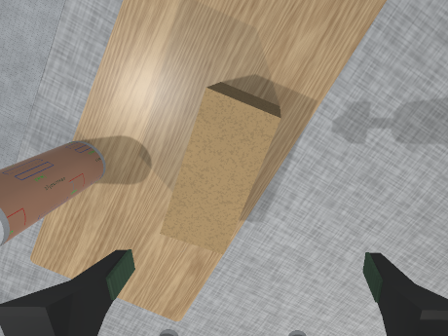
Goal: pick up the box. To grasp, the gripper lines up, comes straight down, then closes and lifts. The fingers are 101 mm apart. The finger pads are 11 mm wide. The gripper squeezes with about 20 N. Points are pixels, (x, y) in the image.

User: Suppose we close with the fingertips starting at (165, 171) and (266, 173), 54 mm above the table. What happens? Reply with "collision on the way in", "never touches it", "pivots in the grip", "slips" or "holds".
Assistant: holds
